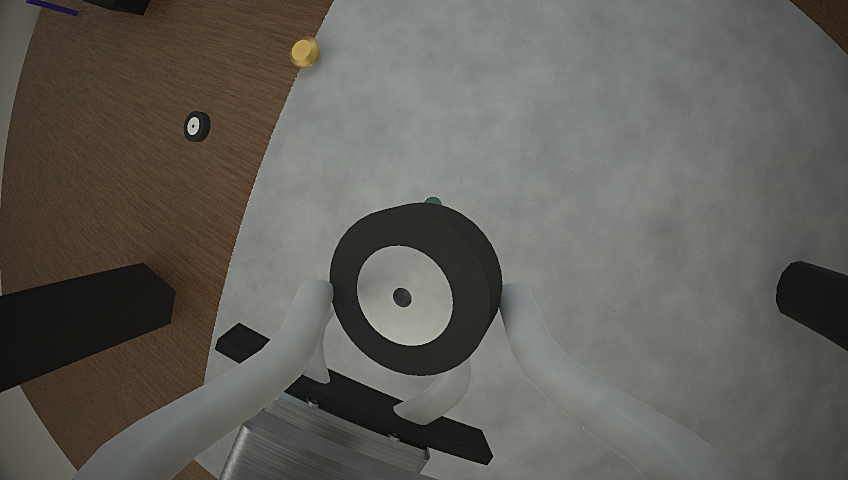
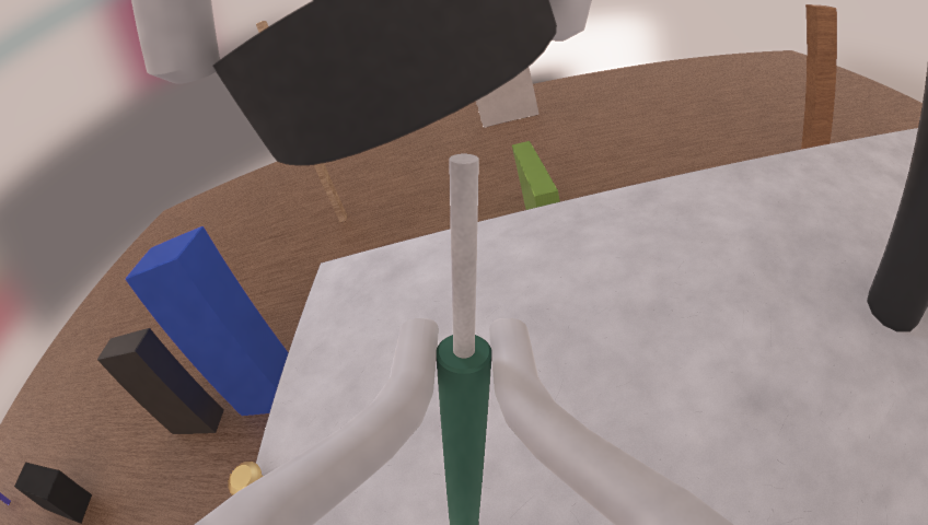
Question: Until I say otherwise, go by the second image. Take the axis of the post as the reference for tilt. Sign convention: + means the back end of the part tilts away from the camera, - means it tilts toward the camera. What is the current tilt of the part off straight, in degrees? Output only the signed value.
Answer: -9

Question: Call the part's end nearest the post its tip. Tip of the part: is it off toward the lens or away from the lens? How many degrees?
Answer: Away from the lens, 9°

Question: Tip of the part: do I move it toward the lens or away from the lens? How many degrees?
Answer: Toward the lens, 9°

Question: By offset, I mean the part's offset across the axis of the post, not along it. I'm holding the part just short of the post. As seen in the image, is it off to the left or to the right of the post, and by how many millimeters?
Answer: To the left, 7.1 mm

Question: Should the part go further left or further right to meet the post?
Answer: right

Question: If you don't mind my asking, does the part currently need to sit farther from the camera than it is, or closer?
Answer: farther

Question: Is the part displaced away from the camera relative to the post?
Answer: No

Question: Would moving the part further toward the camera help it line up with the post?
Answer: No

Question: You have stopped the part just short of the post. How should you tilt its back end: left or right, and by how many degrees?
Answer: Right, 22°

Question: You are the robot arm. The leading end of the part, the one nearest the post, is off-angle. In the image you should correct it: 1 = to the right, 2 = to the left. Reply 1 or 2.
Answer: 2

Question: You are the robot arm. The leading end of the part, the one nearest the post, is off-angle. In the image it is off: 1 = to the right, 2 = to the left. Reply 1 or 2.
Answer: 1
